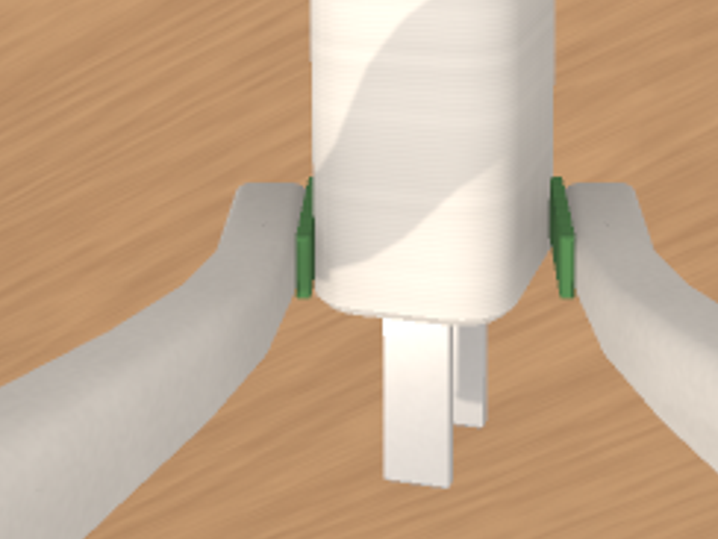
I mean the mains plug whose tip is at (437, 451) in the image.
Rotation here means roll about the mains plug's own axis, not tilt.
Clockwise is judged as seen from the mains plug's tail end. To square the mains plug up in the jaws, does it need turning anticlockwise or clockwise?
Anticlockwise
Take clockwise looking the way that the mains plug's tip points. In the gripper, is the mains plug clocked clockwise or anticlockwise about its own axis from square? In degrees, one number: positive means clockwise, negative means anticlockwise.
+16
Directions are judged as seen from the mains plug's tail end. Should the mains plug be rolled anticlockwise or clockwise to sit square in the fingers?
Anticlockwise
